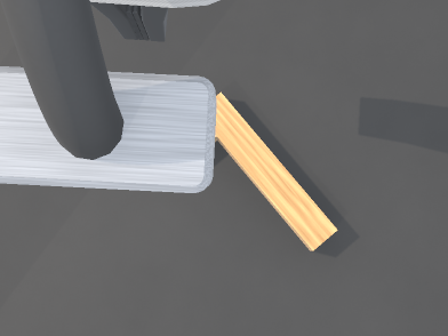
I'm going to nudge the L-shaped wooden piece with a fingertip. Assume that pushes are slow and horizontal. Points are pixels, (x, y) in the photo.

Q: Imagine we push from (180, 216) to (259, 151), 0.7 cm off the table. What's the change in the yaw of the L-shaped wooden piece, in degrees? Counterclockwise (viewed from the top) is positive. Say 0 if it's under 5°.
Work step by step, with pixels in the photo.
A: In the photo, it goes mostly right.
The center of mass is at (242, 164).
The push's line passes through the center of mass.
Pushing right, through the center of mass, slides it with almost no turn.
Answer: 0
